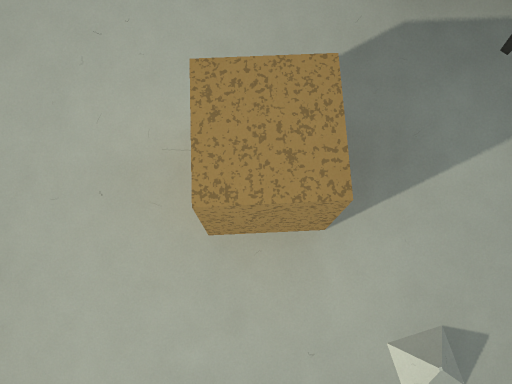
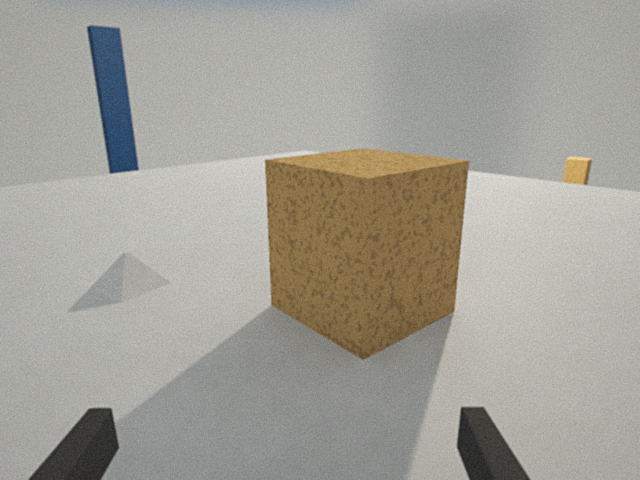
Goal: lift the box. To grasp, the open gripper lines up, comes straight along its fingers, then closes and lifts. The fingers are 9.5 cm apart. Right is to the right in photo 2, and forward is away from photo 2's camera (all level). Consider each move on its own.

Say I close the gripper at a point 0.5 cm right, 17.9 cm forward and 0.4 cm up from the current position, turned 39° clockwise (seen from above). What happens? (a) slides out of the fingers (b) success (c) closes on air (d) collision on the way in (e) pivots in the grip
d

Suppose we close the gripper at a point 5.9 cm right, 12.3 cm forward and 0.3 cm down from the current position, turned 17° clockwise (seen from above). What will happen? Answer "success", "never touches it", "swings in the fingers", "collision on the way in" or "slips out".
collision on the way in

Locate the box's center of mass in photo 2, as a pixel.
[363, 238]
